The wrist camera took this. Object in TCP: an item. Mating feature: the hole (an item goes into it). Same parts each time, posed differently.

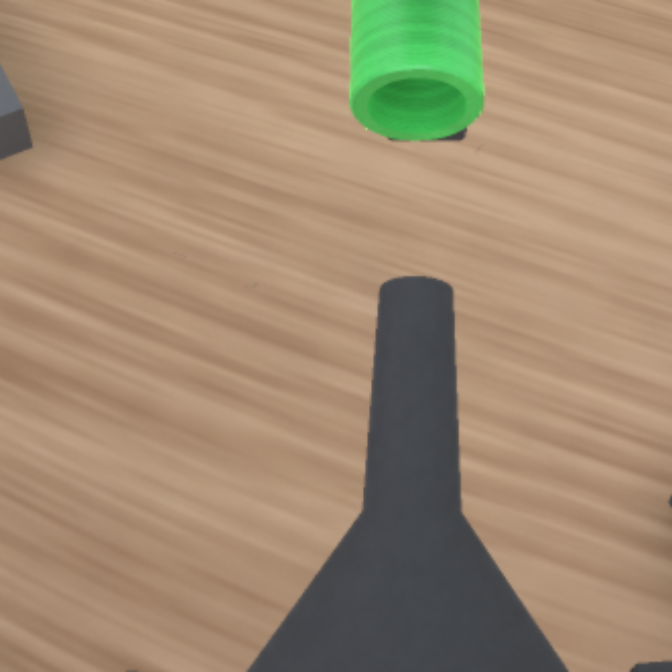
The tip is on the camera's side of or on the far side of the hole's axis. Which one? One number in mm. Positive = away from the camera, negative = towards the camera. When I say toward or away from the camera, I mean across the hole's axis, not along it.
-3
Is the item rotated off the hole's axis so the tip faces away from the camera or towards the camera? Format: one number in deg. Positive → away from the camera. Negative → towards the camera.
-1
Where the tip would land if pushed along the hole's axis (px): [412, 94]
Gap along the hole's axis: 26 mm

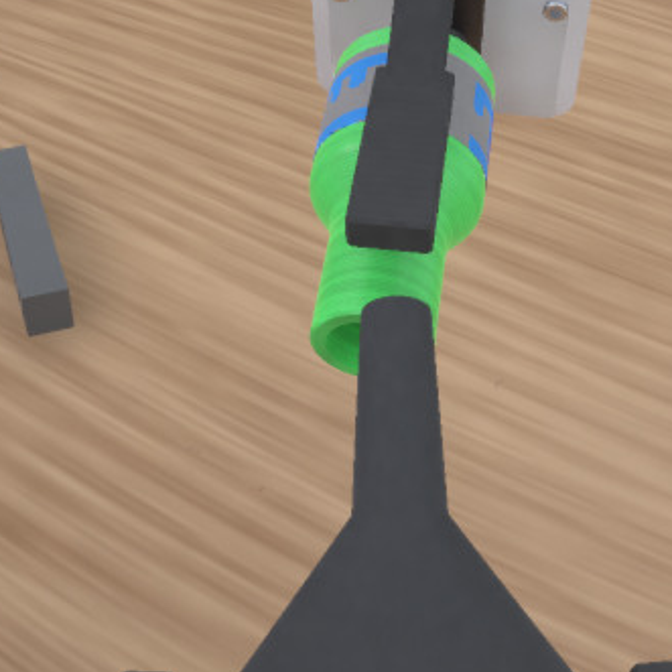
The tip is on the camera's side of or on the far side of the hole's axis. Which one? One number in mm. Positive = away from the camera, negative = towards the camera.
-19
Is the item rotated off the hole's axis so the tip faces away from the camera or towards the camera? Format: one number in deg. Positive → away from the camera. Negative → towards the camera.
-3
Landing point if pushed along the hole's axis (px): [403, 266]
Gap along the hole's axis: 7 mm

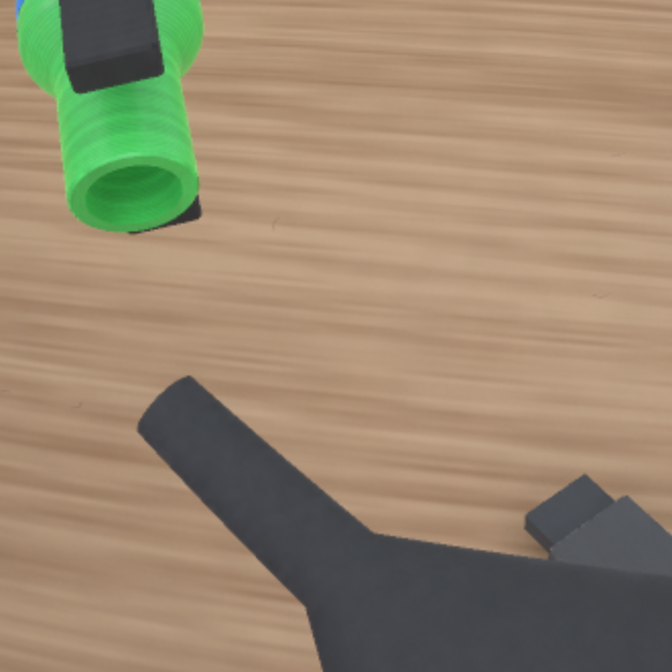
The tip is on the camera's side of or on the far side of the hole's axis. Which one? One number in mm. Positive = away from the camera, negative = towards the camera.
-7
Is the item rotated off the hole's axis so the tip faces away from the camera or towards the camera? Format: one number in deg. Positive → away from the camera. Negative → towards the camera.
-5
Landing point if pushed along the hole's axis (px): [124, 162]
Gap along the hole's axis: 31 mm

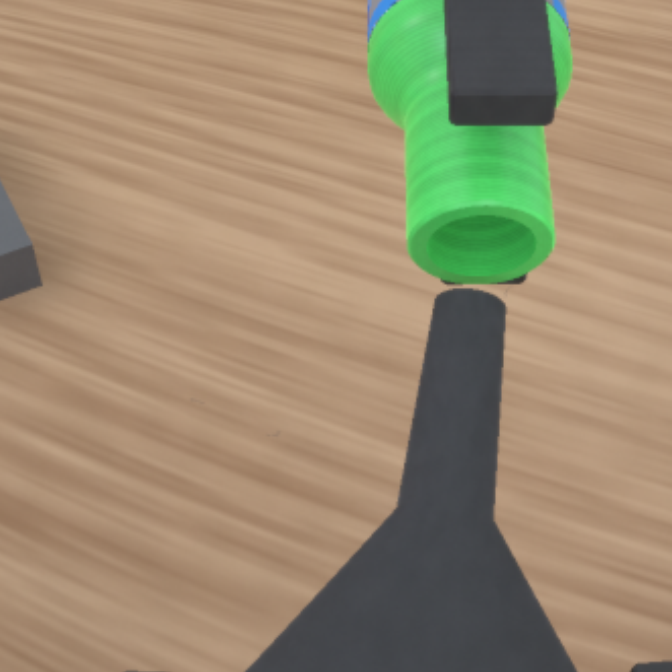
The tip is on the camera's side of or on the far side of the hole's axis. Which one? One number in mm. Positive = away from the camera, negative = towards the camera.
4
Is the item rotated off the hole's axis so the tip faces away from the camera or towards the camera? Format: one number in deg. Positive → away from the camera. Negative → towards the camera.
-3
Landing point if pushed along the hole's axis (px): [468, 269]
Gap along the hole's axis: 5 mm

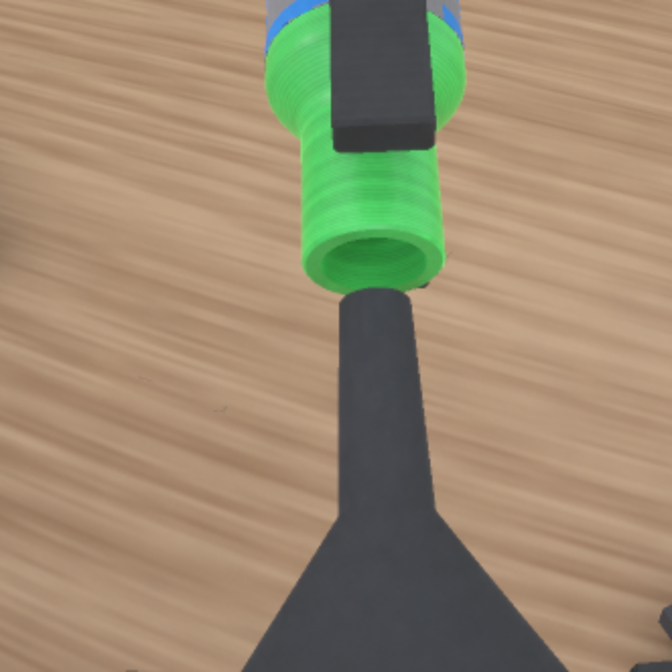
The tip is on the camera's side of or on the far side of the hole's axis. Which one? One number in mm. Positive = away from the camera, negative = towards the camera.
0
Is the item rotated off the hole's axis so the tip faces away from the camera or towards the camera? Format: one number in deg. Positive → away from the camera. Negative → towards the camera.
0
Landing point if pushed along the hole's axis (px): [373, 263]
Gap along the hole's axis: 5 mm

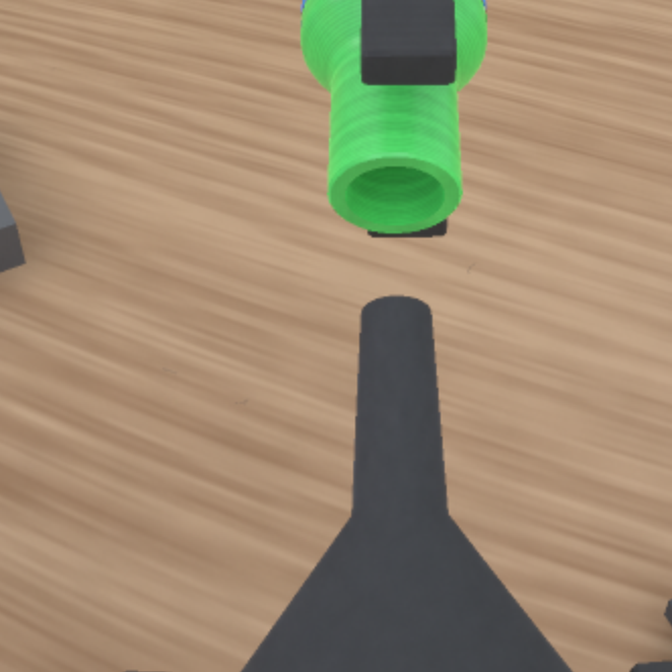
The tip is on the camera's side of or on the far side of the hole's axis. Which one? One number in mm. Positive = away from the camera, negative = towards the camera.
0
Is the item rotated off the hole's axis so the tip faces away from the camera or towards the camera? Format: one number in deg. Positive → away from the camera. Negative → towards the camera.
0
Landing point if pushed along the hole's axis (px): [394, 196]
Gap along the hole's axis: 16 mm
